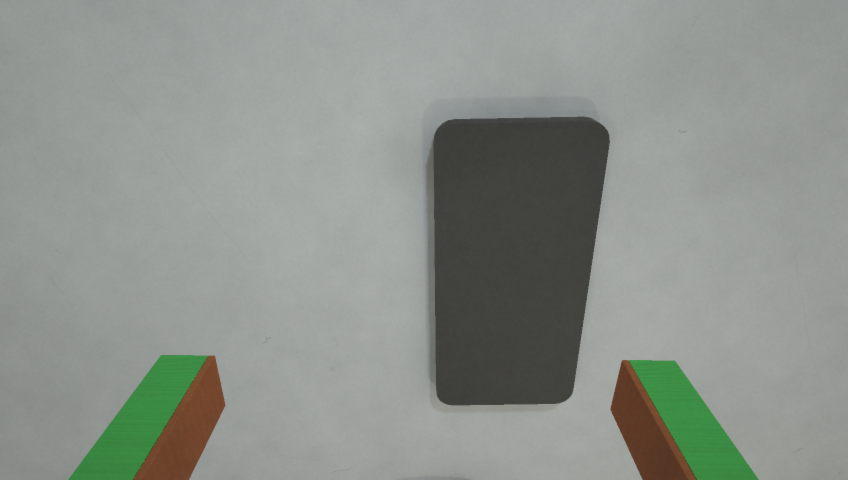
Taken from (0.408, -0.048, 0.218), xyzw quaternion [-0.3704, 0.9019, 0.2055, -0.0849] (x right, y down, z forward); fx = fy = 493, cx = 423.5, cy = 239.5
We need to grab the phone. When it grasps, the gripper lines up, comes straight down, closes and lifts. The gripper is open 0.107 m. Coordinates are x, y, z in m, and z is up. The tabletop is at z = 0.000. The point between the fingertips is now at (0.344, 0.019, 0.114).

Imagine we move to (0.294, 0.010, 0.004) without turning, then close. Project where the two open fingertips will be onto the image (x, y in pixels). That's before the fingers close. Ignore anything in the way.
(396, 271) and (611, 274)

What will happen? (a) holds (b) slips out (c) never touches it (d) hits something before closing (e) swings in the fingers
a

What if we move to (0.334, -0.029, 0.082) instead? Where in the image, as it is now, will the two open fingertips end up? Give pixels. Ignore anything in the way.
(377, 237) and (725, 242)

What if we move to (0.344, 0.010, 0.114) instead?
(241, 360) and (642, 364)
